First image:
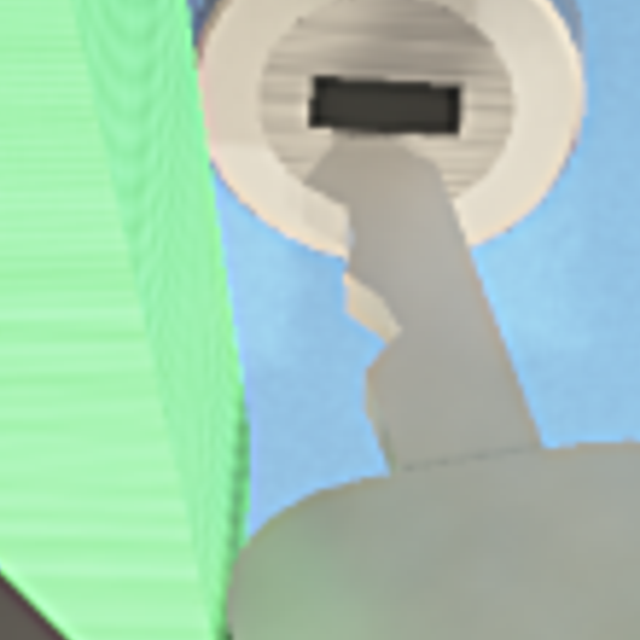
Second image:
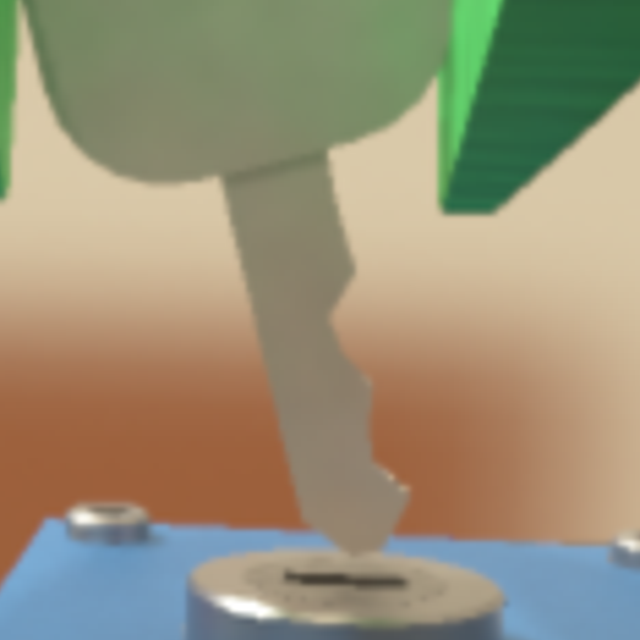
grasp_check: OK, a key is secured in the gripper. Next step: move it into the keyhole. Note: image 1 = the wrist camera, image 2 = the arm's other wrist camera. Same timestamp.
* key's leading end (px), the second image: [367, 550]
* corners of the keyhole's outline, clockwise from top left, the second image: [283, 572], [405, 578], [406, 589], [282, 583]
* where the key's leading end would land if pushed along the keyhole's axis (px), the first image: [357, 139]
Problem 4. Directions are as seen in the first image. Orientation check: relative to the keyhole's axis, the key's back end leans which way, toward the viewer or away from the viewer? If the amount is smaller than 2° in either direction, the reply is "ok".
ok
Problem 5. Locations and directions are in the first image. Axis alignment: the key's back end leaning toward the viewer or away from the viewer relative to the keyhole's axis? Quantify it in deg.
1° away
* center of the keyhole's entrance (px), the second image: [344, 581]
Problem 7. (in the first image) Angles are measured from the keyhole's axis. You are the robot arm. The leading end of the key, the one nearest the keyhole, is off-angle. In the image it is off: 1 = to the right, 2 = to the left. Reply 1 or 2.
2
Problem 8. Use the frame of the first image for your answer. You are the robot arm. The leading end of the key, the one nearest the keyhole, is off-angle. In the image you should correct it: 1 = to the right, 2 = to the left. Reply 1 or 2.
1
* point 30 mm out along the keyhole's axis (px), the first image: [350, 485]
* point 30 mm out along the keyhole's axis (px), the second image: [364, 105]
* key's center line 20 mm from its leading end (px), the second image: [294, 247]
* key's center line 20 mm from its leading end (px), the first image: [445, 410]
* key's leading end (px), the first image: [355, 158]
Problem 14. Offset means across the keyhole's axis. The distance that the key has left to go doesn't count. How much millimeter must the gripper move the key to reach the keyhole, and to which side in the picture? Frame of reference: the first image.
1.3 mm to the right
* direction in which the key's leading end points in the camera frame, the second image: [0.24, 0.97, 0.07]
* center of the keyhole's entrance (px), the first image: [385, 106]
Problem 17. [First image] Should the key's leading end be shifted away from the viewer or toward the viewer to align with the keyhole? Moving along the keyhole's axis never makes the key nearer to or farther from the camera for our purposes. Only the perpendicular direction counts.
toward
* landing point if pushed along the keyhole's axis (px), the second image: [366, 575]
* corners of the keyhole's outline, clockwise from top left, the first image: [310, 74], [464, 84], [460, 137], [308, 127]
